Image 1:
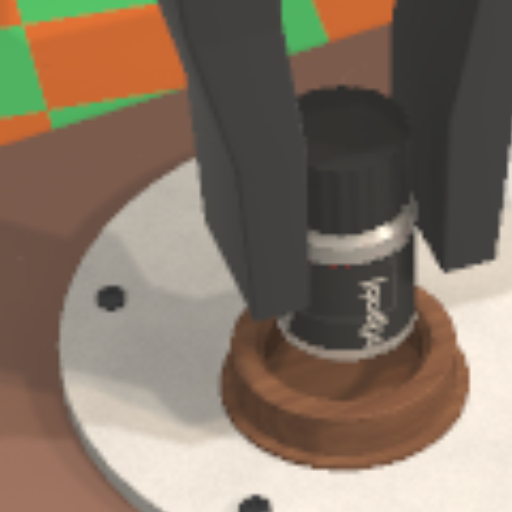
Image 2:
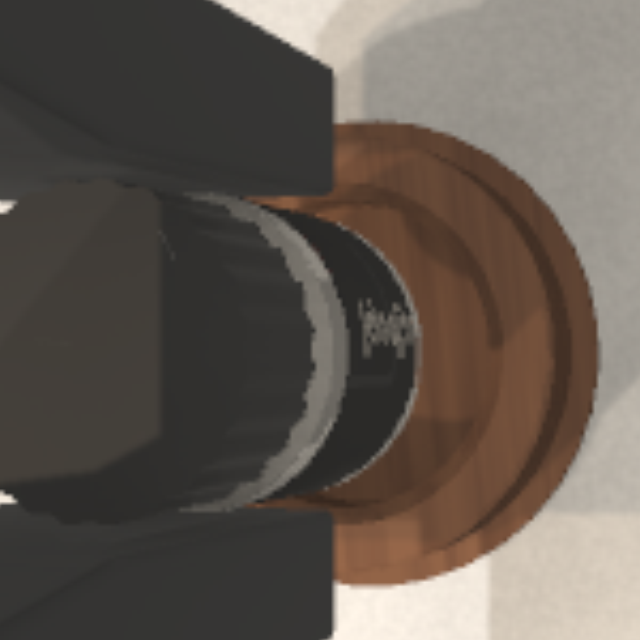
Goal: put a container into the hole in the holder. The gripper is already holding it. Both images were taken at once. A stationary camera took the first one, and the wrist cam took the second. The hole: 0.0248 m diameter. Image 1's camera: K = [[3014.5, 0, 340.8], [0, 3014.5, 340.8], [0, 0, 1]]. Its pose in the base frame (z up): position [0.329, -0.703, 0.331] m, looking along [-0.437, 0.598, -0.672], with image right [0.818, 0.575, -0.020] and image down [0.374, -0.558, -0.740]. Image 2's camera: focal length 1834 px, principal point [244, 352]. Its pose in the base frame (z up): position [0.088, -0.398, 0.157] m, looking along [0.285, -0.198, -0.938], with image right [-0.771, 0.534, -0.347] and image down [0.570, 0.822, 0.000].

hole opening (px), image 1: [343, 339]
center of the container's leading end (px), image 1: [346, 322]
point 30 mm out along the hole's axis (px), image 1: [339, 190]
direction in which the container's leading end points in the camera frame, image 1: [0.02, 0.74, 0.67]
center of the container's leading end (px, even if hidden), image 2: [295, 354]
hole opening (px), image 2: [333, 353]
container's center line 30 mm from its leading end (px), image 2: [141, 352]
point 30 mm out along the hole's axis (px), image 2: [194, 353]
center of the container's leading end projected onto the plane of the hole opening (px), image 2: [315, 354]
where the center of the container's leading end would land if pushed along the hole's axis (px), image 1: [347, 346]

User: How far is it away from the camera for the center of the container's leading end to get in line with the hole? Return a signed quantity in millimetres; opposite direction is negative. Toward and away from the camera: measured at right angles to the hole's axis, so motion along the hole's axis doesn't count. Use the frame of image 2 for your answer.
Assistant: -1.6

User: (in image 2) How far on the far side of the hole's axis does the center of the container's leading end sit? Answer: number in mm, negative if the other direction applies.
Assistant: 1.6
